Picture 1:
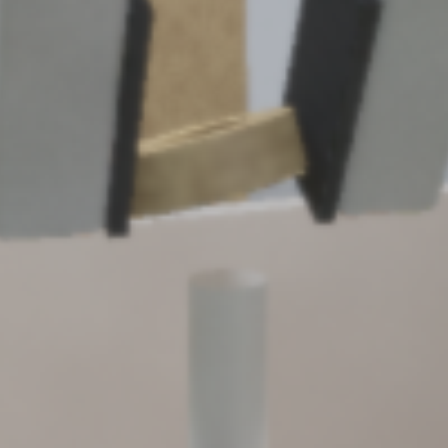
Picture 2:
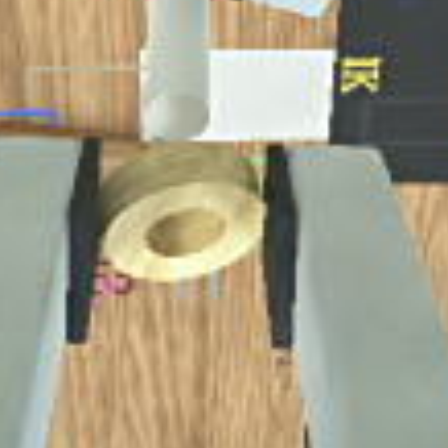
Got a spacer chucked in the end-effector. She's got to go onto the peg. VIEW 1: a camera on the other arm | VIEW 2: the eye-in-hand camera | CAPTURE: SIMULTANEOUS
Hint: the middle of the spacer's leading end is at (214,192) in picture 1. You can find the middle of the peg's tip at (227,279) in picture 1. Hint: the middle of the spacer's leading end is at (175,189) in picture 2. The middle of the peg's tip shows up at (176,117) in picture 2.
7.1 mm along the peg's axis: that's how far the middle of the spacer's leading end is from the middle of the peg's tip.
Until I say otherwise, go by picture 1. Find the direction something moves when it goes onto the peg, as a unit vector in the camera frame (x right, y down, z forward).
[0.00, 0.94, 0.34]

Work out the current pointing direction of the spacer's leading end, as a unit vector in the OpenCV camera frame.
[0.26, 0.93, 0.25]

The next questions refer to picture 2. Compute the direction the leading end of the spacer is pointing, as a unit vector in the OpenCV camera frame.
[-0.19, -0.75, 0.63]

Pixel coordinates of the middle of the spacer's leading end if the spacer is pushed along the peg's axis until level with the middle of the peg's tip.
(176,142)

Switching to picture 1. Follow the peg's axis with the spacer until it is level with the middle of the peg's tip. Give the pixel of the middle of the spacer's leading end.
(214,269)

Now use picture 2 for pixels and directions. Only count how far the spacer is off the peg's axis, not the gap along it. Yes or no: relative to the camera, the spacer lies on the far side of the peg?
Yes

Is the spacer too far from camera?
Yes

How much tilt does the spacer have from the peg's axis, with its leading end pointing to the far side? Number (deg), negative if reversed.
-9

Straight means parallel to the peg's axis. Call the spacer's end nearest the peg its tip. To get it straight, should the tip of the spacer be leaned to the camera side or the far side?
Lean it 9° to the far side.

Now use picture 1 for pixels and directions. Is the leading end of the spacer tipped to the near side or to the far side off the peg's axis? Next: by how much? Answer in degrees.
near side, 5 degrees

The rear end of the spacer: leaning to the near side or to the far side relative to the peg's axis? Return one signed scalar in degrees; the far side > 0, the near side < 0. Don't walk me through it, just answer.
5

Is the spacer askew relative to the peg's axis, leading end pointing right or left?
right

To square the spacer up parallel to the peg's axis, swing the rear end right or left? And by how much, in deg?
right, 15 degrees
